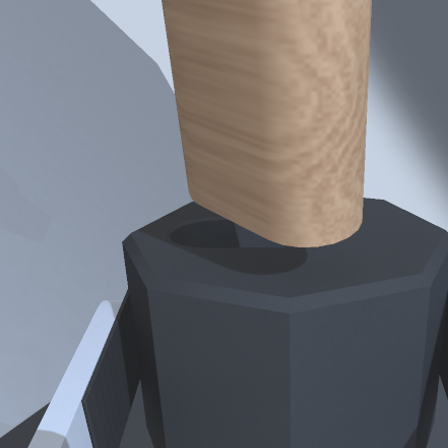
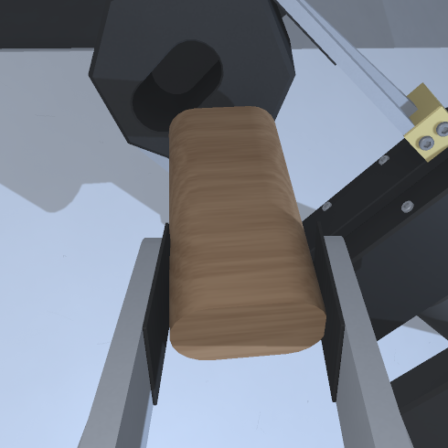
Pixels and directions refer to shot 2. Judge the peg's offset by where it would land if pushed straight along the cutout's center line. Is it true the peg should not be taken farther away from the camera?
Yes
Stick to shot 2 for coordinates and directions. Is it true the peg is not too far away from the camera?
No
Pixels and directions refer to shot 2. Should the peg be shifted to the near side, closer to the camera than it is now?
Yes
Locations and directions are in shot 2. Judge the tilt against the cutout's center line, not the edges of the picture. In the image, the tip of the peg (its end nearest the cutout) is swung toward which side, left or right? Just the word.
left
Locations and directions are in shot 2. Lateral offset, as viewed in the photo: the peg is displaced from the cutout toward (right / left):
Right
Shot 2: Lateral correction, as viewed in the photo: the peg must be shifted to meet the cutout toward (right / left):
Left
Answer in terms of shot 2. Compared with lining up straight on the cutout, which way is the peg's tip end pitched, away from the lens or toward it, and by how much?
Toward the lens, 6°
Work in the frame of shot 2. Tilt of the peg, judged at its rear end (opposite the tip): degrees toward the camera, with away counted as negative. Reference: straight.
-6°
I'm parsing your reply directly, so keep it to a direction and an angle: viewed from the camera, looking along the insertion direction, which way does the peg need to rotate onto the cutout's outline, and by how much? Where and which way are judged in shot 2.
counterclockwise 46°
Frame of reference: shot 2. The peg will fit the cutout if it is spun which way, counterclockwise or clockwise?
counterclockwise
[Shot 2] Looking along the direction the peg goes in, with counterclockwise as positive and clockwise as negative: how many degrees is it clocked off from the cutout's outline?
-46°
